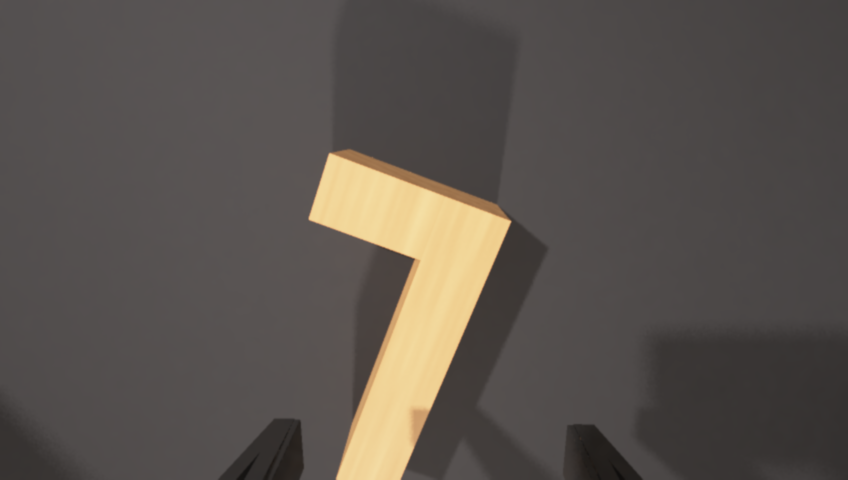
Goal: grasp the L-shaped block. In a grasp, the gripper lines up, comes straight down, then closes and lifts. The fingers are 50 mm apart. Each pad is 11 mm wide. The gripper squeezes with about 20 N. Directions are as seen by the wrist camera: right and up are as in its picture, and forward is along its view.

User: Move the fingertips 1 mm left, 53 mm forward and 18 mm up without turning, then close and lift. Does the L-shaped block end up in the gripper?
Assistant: Yes.
